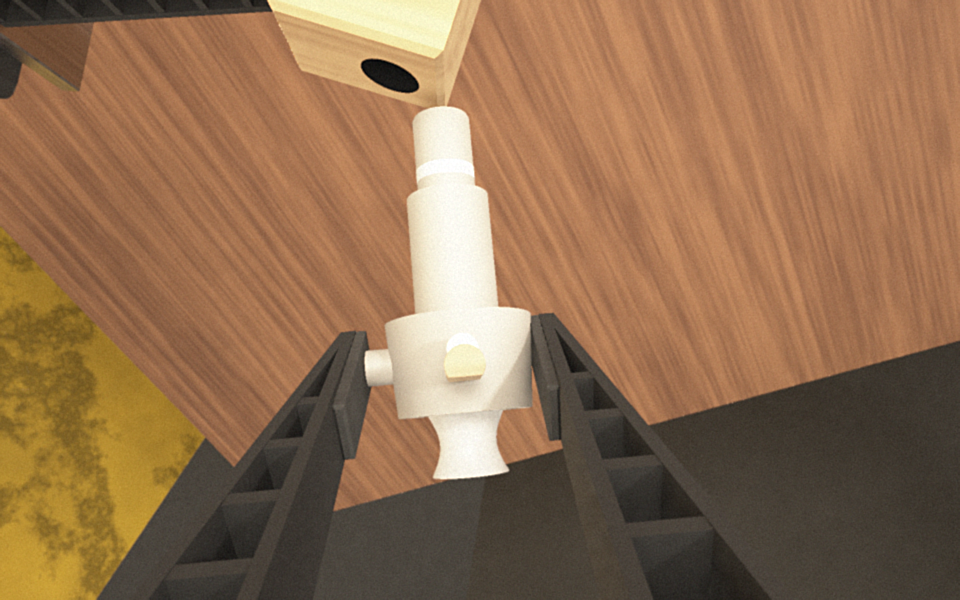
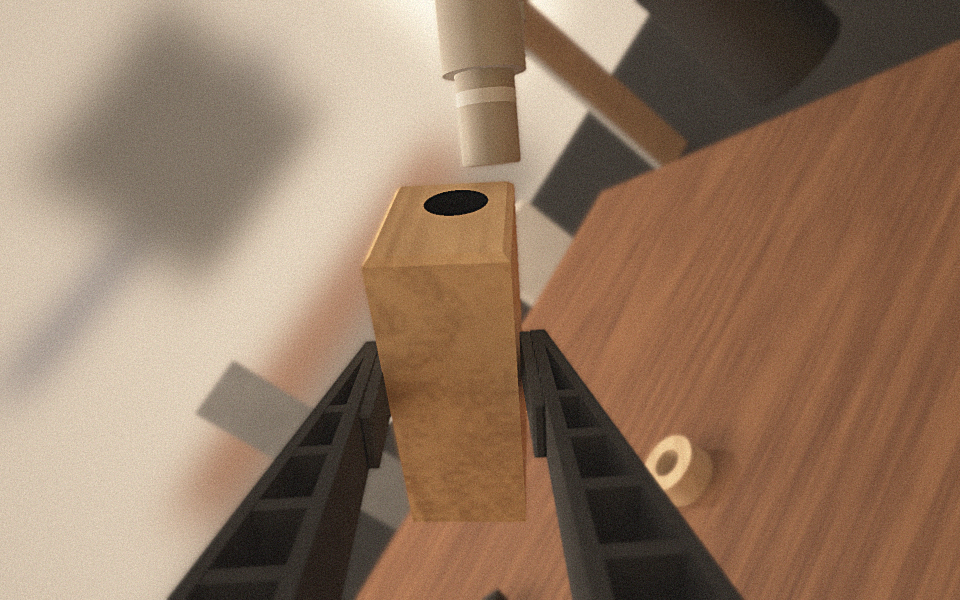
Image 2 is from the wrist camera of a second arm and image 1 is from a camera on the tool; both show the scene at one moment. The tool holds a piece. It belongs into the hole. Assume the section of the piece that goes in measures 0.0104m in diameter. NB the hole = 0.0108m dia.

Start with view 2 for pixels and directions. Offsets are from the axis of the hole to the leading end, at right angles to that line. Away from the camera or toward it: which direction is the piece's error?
Away from the camera.
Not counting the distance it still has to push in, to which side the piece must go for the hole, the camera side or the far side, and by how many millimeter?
To the camera side, 9 mm.
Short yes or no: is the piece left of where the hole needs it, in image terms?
No
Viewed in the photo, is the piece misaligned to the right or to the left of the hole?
Right
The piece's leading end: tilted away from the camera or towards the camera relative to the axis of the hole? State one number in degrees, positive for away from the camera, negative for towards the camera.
-22
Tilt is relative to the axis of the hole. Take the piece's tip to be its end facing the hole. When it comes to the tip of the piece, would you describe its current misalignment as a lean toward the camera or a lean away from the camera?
Toward
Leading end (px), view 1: (440,119)
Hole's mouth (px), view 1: (390,76)
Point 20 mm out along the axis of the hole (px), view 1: (354,181)
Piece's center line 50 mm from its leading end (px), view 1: (464,392)
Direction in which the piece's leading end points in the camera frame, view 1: [-0.09, -0.98, 0.16]
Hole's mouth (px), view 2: (455,202)
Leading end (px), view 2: (491,164)
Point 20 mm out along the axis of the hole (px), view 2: (442,76)
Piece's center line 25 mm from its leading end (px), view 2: (479,12)
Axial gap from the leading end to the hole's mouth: 3 mm
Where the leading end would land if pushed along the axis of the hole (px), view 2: (492,178)
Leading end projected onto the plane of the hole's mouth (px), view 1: (444,107)
